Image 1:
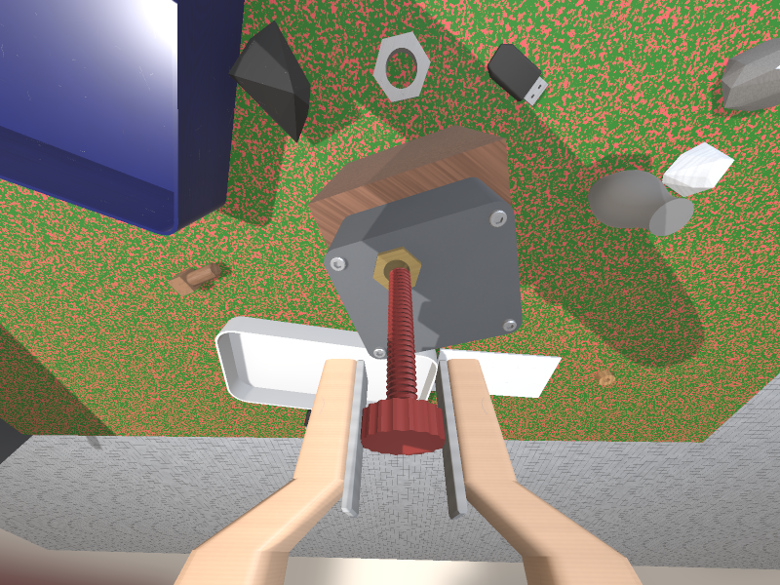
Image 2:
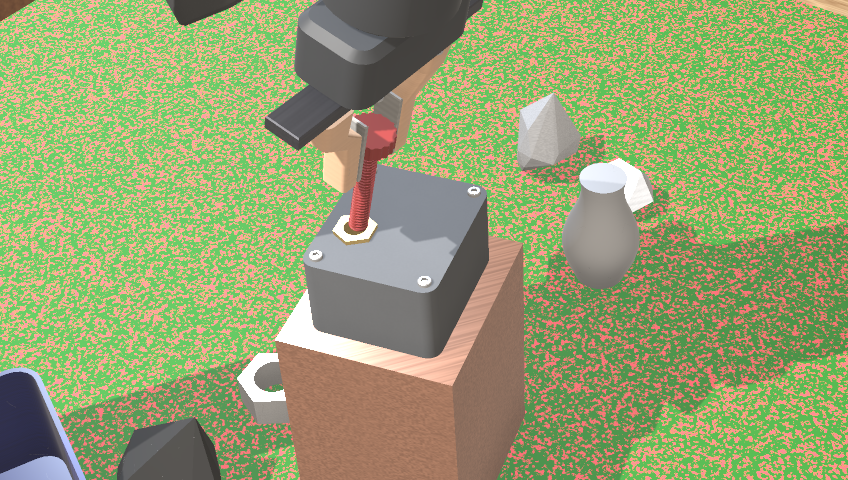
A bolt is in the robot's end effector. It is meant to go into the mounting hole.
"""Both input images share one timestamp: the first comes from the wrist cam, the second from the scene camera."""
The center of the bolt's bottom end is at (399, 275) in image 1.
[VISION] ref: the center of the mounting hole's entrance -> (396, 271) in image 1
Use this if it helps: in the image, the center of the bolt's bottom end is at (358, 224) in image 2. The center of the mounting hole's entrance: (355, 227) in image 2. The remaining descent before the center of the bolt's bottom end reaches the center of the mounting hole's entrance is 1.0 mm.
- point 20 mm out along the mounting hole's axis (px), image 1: (396, 304)
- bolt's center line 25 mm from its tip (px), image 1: (400, 332)
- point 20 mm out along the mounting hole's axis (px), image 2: (350, 189)
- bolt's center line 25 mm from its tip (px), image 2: (364, 183)
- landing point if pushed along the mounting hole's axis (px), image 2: (358, 226)
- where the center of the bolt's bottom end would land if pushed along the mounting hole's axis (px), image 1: (399, 273)

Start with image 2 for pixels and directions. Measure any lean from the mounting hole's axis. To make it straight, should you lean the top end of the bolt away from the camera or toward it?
away

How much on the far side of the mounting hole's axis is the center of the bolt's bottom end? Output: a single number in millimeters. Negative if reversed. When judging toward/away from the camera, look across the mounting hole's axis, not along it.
0
